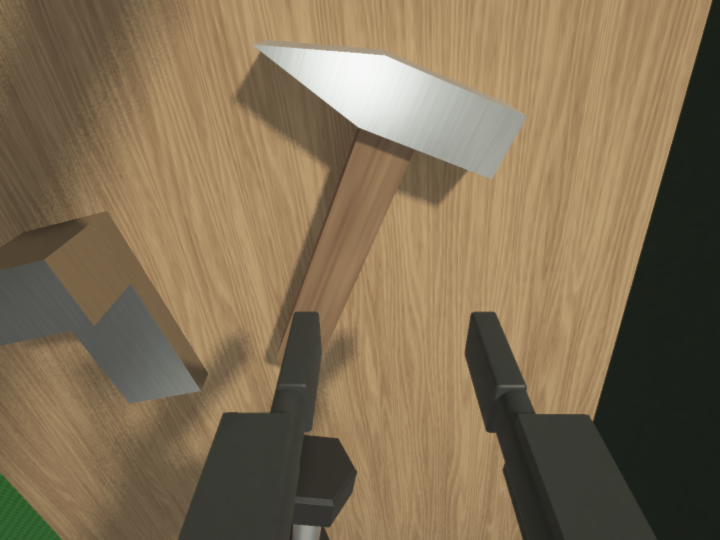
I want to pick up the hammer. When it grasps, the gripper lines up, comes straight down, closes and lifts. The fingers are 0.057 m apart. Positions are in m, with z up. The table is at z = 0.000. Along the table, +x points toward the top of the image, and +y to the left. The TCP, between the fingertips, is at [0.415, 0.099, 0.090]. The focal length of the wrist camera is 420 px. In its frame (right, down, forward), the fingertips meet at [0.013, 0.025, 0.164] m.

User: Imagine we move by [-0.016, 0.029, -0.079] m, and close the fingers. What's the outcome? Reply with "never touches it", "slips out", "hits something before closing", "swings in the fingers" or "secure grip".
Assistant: swings in the fingers

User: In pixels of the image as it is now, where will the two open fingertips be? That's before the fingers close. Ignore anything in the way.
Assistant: [284, 264] and [384, 264]

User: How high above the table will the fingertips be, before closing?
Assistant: 0.011 m

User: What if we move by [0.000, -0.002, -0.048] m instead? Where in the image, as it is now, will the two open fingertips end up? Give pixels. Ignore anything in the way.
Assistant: [333, 268] and [450, 268]

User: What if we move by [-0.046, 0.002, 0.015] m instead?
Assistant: [318, 441] and [455, 442]

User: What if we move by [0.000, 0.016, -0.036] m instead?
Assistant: [293, 282] and [415, 281]
